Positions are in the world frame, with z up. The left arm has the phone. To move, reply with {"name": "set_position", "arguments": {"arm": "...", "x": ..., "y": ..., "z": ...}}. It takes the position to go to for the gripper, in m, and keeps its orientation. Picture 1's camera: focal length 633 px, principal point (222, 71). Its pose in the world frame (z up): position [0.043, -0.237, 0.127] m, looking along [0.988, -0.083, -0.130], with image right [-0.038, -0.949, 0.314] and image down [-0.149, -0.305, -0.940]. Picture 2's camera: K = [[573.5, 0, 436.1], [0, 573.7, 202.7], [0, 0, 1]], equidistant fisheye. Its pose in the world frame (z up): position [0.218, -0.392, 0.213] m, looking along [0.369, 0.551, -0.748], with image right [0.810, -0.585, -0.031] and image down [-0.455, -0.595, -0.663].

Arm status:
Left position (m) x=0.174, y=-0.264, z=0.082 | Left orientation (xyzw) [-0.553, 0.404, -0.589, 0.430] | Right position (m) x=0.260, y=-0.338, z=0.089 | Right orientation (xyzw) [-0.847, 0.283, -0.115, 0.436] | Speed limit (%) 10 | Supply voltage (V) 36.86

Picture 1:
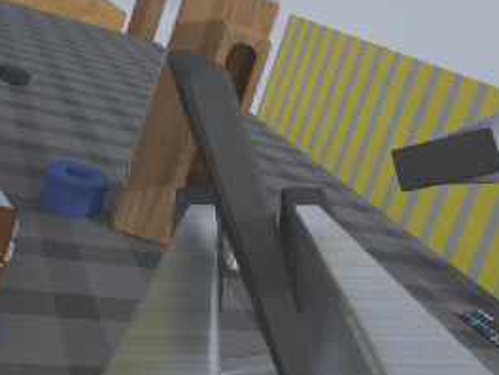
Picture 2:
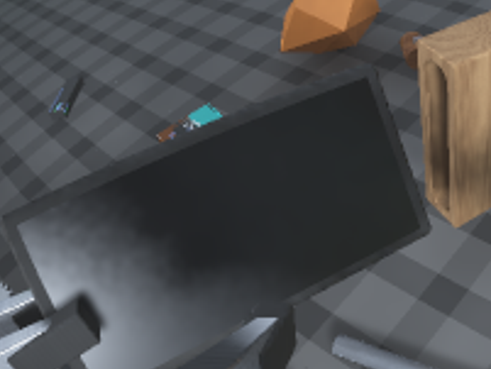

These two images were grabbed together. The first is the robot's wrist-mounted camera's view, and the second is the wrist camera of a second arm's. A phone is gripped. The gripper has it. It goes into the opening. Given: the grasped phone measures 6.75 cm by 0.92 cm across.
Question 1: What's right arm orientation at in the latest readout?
[-0.847, 0.283, -0.115, 0.436]
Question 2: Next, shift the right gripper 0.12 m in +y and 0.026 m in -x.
{"name": "set_position", "arguments": {"arm": "right", "x": 0.234, "y": -0.218, "z": 0.089}}
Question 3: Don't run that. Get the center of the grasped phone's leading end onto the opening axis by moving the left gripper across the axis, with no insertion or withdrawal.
{"name": "set_position", "arguments": {"arm": "left", "x": 0.174, "y": -0.271, "z": 0.084}}
